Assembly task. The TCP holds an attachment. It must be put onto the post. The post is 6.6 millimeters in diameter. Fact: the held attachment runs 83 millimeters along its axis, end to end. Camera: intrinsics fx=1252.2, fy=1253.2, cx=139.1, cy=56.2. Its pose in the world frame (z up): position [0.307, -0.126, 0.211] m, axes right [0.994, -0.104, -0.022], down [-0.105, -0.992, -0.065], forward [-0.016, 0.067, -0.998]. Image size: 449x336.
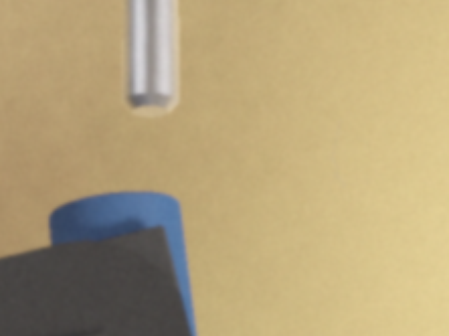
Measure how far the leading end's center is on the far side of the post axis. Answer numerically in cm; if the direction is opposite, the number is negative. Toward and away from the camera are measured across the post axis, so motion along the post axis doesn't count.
+0.17
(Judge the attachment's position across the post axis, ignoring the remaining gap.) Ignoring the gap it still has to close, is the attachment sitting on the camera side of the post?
No
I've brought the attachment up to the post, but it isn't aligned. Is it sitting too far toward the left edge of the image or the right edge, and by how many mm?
The left edge, 4.0 mm
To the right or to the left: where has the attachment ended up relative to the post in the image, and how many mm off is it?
To the left, 4.0 mm
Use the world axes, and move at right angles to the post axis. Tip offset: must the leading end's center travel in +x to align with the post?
yes
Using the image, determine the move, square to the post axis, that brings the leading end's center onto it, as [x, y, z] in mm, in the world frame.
[4.1, 0.0, 1.5]
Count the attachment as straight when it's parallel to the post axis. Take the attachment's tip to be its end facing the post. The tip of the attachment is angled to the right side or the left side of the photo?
It is angled to the left side.
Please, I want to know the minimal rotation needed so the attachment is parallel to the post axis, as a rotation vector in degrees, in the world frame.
[2, -2, -6]
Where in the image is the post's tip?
(150, 111)
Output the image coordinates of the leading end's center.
(114, 209)
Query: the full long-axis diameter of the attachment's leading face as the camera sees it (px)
132
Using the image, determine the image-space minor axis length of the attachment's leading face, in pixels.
34
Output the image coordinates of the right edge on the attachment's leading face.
(179, 202)
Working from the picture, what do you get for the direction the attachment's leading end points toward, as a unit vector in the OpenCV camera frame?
[-0.11, -0.92, 0.37]
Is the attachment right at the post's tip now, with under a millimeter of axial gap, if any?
no
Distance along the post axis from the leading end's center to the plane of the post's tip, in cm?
1.10 cm
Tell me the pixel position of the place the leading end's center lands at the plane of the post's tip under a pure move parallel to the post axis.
(115, 115)
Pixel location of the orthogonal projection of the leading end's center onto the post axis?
(150, 206)
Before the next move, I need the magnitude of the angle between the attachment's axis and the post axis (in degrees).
7.0
